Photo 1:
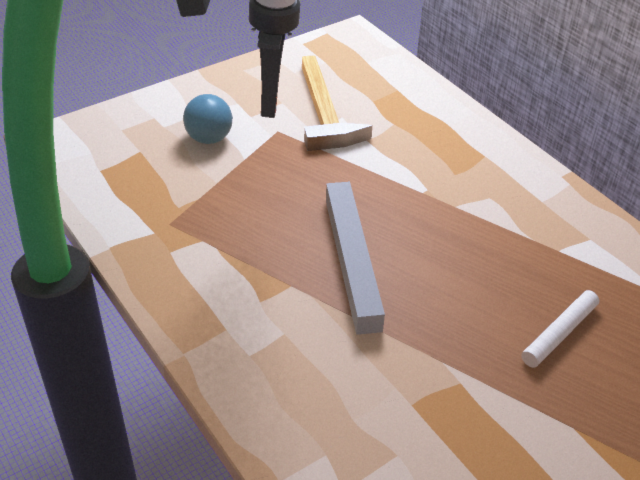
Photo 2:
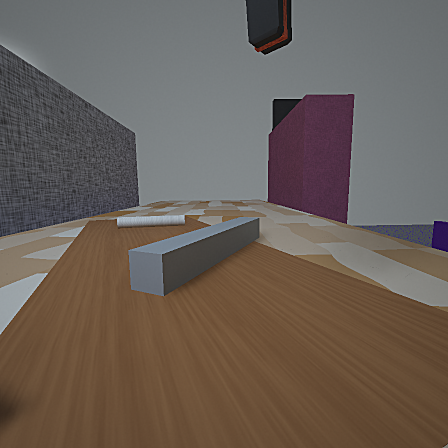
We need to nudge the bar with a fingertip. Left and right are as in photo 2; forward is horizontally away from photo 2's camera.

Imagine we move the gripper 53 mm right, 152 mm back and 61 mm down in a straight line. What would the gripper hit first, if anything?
Nothing
